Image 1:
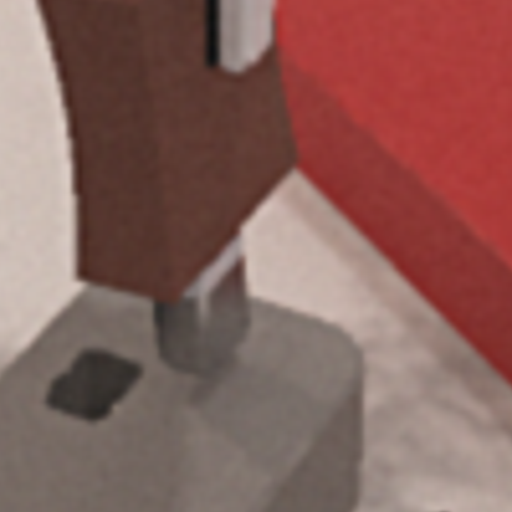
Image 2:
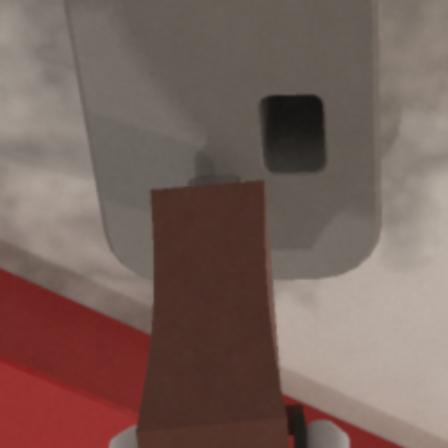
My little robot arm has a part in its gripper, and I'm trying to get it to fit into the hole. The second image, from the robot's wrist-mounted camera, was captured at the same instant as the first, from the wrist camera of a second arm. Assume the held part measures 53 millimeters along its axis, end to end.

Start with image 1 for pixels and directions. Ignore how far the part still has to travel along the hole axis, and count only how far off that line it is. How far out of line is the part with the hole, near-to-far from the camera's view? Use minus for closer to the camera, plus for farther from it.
+2.0 mm

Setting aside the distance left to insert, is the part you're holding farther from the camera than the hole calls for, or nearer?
Farther

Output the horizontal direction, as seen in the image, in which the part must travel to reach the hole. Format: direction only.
left

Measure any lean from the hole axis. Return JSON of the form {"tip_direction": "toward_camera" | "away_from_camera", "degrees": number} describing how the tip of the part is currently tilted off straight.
{"tip_direction": "toward_camera", "degrees": 2}

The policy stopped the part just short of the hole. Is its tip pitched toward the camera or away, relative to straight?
Its tip is pitched toward the camera.

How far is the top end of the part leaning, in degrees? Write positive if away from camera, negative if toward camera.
+2°

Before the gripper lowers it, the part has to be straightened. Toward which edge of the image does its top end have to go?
Right

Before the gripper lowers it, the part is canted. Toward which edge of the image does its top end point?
Left
